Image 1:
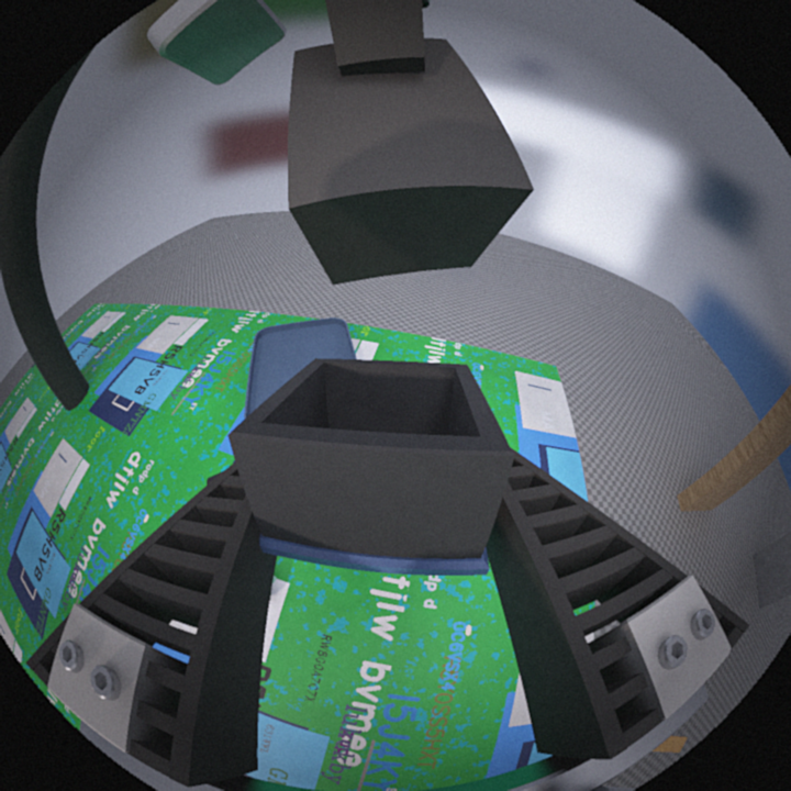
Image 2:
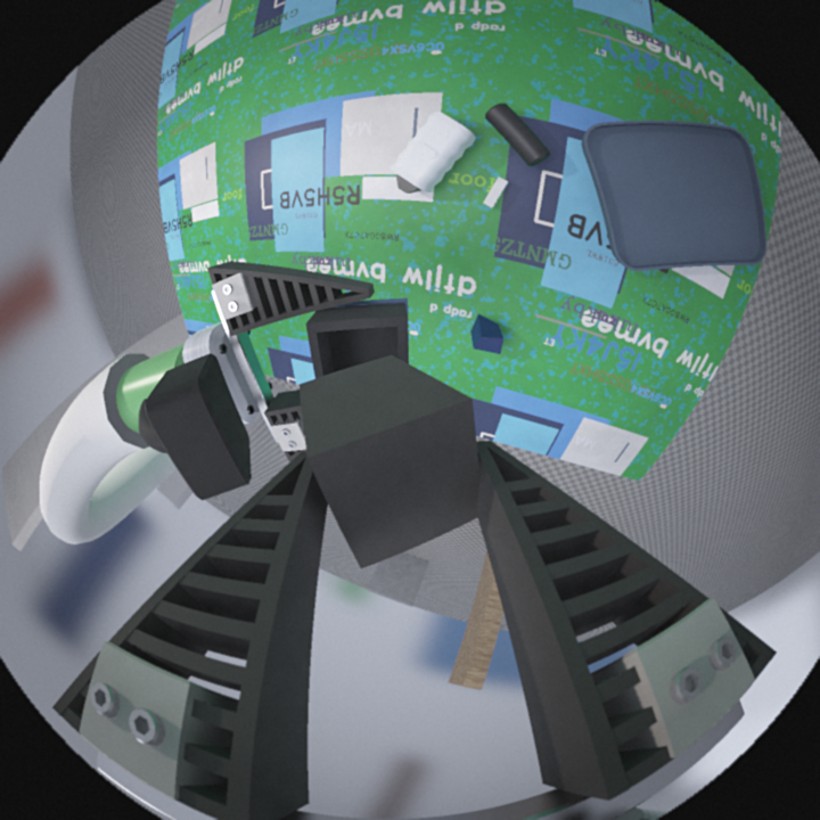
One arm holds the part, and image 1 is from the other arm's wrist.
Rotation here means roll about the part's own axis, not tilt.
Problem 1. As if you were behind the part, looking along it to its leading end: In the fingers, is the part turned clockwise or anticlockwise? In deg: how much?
10° anticlockwise
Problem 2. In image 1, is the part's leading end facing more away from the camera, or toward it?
toward
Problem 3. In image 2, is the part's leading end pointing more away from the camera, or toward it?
away
